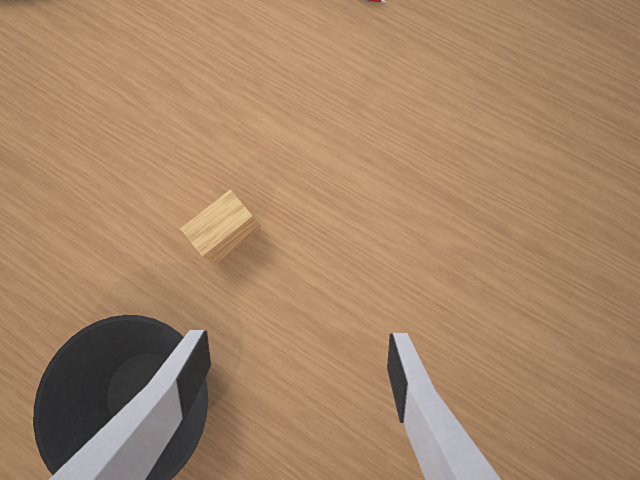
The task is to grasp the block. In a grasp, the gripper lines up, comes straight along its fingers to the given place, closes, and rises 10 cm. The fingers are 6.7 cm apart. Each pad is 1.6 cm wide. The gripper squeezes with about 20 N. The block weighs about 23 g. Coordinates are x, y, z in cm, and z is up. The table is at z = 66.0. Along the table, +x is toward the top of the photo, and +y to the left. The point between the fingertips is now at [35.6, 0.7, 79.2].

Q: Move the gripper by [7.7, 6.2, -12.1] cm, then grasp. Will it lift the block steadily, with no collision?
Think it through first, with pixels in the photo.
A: Open fingertips: [187, 223] and [274, 224]
Their height above the table: 1.1 cm
Way in: clear.
The fingers overlap it by 3.1 cm from their tips.
Width at the pads: 4.9 cm
Once gripped, the pads press on it head-on.
Weight: about 23 g
Center of mass: [223, 227]
The pads can hold that.
Answer: Yes

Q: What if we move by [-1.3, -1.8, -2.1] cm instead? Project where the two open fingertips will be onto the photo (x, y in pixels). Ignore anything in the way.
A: [266, 374] and [423, 376]

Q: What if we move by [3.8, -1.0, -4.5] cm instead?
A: [261, 263] and [389, 264]
